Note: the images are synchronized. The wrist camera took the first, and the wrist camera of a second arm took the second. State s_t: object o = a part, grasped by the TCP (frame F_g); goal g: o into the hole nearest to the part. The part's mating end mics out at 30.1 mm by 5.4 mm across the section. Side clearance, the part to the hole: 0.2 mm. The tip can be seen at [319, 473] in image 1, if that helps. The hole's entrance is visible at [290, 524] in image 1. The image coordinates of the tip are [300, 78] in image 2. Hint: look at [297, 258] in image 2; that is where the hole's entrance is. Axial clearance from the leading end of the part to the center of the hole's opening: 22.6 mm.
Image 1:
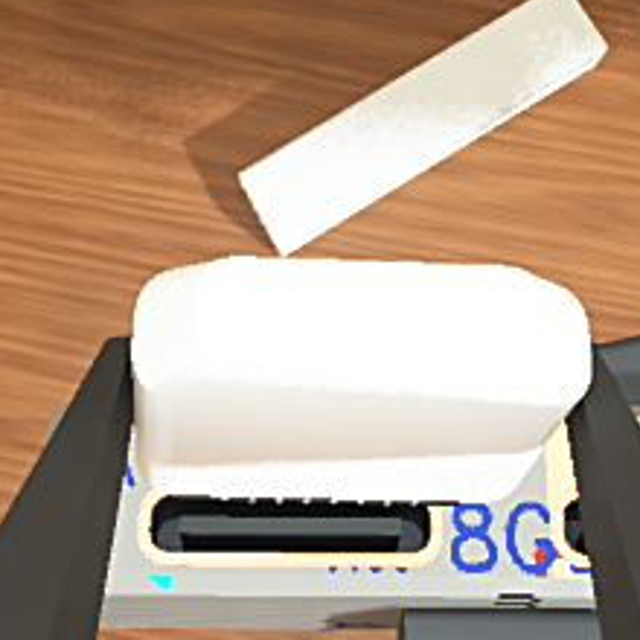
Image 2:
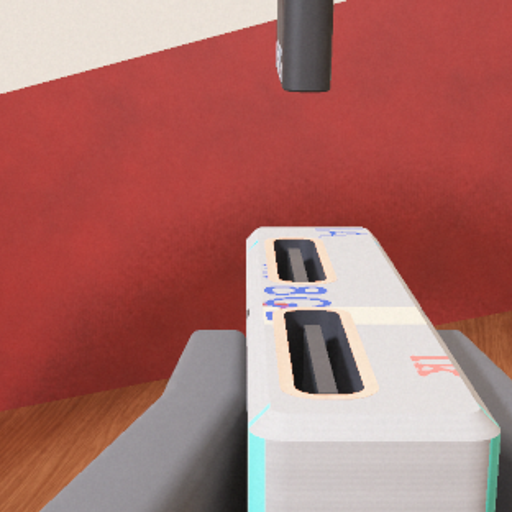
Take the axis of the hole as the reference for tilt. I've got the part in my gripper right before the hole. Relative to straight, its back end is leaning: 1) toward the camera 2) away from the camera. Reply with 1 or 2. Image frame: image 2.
1
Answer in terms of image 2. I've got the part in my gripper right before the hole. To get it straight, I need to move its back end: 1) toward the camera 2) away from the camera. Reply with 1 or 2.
2
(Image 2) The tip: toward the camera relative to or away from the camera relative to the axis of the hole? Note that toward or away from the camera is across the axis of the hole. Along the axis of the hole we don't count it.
Toward
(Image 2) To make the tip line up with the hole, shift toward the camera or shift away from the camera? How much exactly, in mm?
Away, 2.6 mm
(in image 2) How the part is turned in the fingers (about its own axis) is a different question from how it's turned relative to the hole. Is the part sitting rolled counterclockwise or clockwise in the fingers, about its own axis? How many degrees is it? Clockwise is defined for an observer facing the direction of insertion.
0.0°
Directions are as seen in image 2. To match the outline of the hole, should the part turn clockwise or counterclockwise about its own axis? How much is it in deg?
0.0°
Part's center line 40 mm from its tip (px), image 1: [363, 341]
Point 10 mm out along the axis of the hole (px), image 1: [291, 502]
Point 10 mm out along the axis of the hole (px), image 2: [298, 180]
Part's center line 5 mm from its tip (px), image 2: [302, 35]
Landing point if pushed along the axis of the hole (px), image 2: [298, 262]
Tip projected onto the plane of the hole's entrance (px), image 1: [315, 524]
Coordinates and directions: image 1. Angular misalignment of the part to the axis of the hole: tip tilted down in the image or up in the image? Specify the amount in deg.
Down, 0.5°
